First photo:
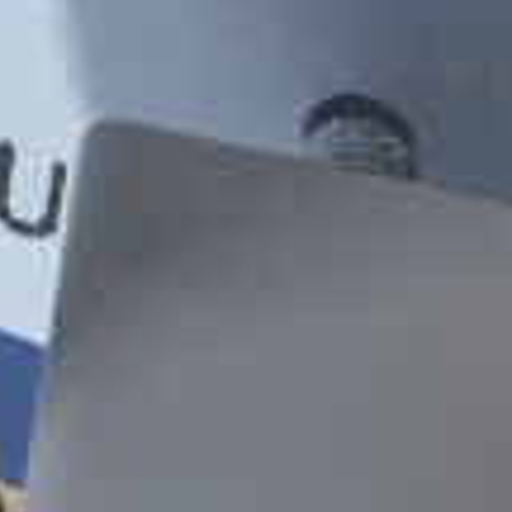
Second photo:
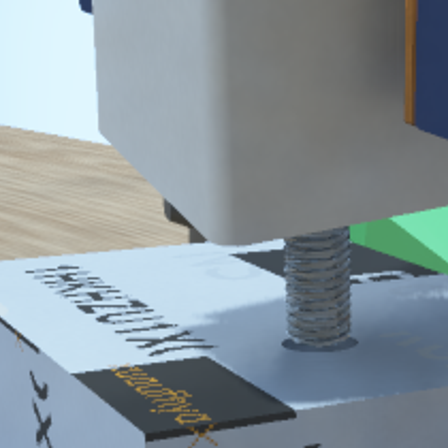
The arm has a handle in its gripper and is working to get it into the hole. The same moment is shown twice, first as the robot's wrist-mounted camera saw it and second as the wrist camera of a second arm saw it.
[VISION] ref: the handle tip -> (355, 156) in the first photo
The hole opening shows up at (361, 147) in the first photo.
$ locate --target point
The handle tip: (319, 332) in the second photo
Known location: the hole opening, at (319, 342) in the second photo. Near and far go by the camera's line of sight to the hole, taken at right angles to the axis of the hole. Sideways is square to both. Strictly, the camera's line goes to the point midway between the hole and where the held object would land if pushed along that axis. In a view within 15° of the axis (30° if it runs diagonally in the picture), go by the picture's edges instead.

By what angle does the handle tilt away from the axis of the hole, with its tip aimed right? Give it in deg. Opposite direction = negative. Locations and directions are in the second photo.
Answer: -0.2
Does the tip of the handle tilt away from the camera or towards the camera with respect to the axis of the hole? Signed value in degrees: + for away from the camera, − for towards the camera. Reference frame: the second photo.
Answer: 14.2
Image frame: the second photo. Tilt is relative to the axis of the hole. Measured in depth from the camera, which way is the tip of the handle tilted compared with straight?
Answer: Away from the camera
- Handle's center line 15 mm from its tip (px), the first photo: (326, 346)
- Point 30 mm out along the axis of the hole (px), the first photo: (180, 465)
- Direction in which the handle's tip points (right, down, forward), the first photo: [0.06, -0.79, 0.61]
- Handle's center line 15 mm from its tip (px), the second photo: (315, 175)
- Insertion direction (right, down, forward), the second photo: [-0.01, 0.94, 0.33]
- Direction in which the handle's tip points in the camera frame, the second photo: [-0.04, 0.84, 0.55]
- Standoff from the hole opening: 1 mm
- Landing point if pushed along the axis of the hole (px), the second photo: (319, 342)
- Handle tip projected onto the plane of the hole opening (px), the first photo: (360, 147)
